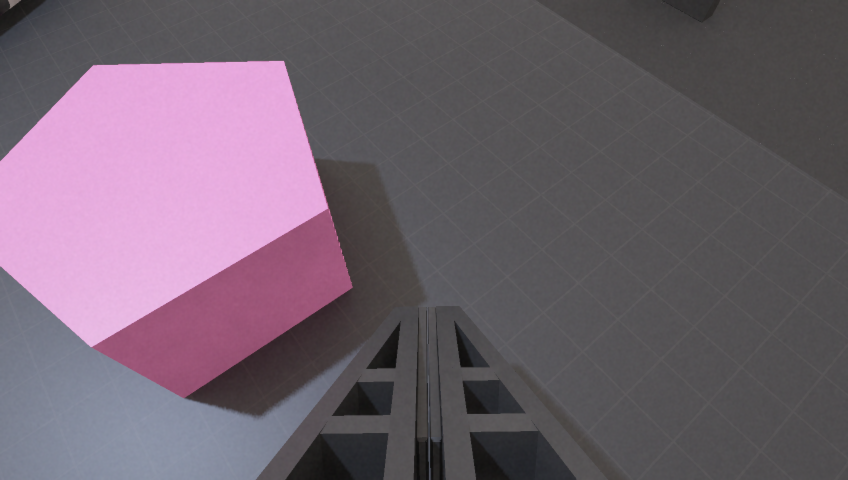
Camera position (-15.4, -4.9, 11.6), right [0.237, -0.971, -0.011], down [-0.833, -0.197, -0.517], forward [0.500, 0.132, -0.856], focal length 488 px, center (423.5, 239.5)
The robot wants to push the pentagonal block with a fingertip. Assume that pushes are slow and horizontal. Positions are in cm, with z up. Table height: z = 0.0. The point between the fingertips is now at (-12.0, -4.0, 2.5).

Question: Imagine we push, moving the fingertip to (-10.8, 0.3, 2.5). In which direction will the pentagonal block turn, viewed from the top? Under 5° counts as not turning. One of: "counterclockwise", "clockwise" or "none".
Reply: none
